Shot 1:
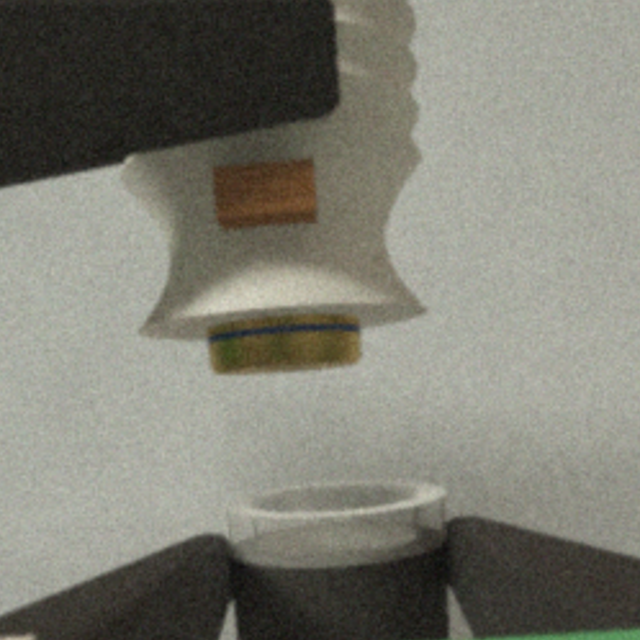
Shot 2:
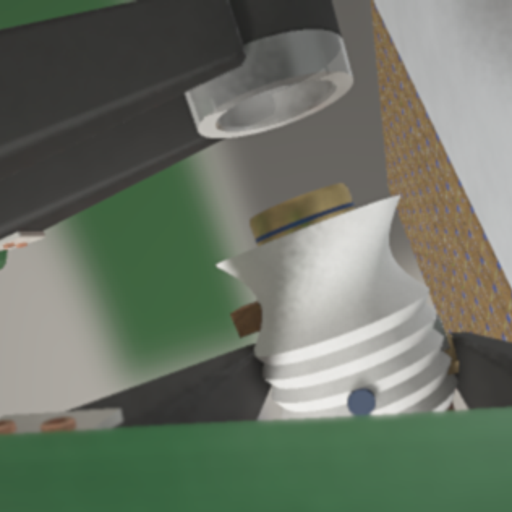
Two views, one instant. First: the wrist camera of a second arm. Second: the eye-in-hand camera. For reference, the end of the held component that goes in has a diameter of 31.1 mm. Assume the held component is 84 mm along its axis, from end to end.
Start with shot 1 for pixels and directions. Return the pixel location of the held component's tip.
(286, 369)
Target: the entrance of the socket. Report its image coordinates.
(333, 497)
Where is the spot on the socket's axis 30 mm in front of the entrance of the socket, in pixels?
(324, 352)
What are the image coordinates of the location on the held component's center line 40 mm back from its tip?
(270, 156)
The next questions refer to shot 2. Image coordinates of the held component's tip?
(296, 202)
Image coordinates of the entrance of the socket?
(276, 107)
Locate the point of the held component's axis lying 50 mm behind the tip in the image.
(353, 357)
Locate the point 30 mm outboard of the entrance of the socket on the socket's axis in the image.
(308, 210)
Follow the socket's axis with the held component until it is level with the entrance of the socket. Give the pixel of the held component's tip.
(265, 103)
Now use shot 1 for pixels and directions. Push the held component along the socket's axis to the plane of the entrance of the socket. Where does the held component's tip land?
(296, 501)
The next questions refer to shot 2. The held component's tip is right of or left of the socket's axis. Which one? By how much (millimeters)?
left, 2 mm
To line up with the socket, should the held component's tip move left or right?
right
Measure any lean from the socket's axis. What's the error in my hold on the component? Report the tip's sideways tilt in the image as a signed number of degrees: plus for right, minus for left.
-2.7°
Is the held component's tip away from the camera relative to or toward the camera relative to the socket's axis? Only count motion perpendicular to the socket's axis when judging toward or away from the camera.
toward
